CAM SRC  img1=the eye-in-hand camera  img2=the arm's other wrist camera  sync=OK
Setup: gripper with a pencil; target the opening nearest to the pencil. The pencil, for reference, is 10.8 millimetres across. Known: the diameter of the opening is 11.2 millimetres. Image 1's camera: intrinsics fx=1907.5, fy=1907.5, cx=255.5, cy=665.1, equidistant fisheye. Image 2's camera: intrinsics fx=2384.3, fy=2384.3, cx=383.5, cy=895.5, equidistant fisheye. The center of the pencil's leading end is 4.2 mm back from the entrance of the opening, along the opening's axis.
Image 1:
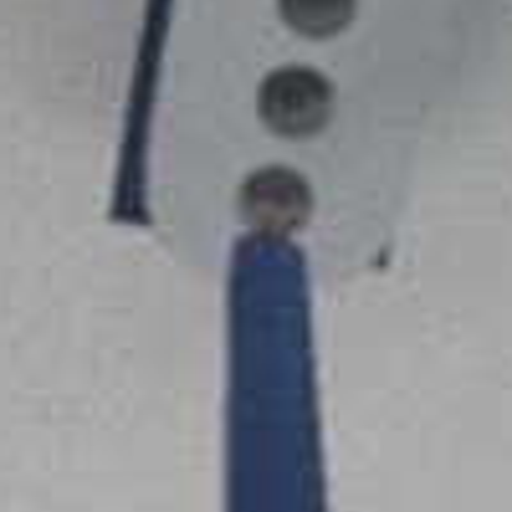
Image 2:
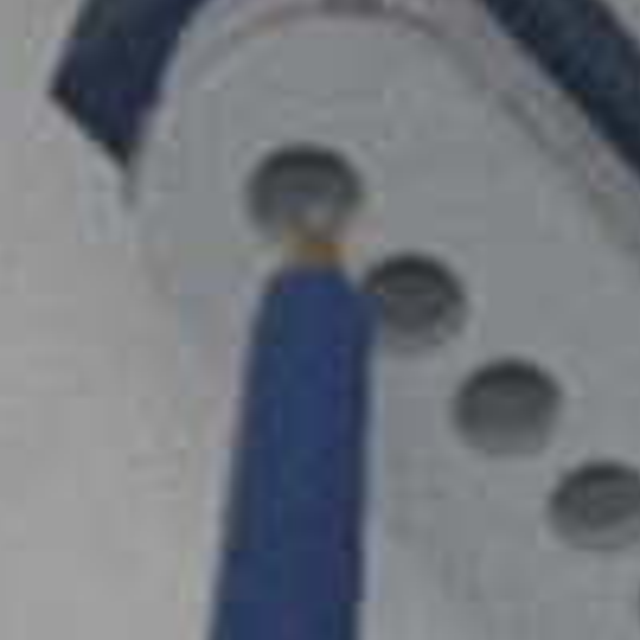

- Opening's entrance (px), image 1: (274, 202)
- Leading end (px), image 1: (264, 205)
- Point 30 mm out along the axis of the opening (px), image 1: (278, 278)
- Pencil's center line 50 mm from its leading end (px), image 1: (269, 346)
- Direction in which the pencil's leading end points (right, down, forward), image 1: [-0.01, -0.54, 0.84]
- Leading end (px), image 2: (320, 211)
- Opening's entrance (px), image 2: (304, 198)
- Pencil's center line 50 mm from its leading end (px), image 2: (296, 474)
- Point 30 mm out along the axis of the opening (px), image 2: (289, 337)
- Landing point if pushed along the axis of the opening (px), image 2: (322, 193)
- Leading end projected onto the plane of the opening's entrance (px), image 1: (264, 195)

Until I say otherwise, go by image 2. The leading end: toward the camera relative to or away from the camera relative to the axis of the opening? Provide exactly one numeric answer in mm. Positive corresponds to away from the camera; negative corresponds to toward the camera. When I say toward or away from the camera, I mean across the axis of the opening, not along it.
-0.7

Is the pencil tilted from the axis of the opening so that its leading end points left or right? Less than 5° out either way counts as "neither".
neither

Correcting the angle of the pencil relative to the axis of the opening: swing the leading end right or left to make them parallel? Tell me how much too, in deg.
0°

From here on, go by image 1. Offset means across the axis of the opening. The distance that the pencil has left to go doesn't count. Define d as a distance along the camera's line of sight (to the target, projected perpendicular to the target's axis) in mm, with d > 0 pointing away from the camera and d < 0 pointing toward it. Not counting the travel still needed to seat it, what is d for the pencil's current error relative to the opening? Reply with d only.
-1.1

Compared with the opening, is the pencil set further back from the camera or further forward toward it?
Further forward
